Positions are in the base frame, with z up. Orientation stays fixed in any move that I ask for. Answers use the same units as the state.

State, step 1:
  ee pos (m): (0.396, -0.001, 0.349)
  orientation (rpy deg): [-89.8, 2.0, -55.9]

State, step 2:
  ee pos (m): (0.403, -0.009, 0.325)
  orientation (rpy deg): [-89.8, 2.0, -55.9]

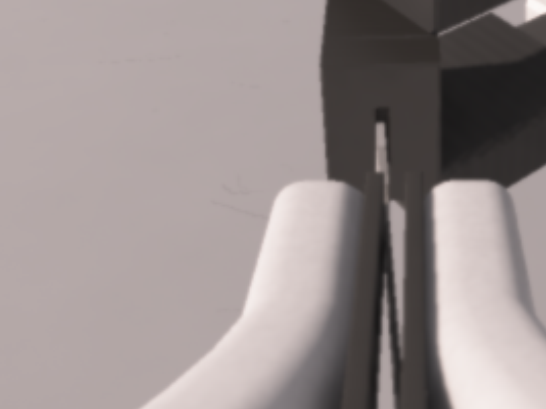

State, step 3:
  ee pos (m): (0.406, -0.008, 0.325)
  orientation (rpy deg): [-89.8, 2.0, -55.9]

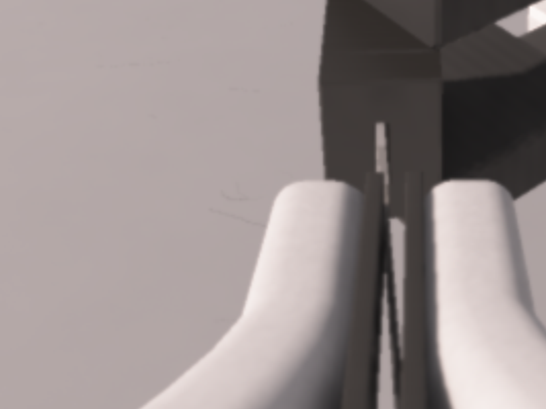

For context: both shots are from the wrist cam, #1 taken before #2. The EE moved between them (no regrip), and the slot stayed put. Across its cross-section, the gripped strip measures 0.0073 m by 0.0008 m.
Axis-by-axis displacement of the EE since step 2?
(0.003, 0.001, 0.000)

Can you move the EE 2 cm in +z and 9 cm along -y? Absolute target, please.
(0.406, -0.098, 0.345)
